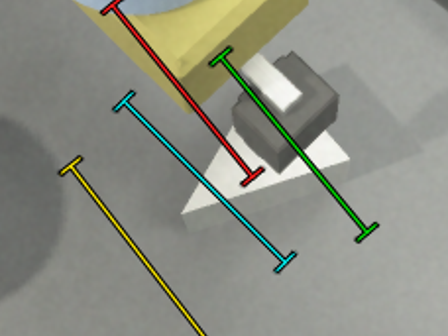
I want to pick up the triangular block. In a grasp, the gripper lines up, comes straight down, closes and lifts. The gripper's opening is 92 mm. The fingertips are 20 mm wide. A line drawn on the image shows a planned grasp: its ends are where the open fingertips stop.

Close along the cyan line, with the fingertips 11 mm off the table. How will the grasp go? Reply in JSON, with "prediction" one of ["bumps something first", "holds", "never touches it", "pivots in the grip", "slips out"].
{"prediction": "holds"}
